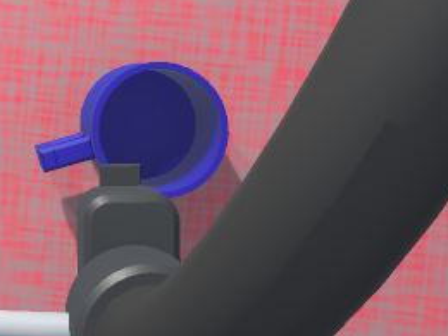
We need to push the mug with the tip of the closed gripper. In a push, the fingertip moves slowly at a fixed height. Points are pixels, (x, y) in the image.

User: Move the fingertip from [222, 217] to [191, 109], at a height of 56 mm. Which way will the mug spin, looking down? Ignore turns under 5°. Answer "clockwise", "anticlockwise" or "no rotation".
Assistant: anticlockwise

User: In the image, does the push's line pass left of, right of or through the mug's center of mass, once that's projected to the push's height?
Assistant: Right of it
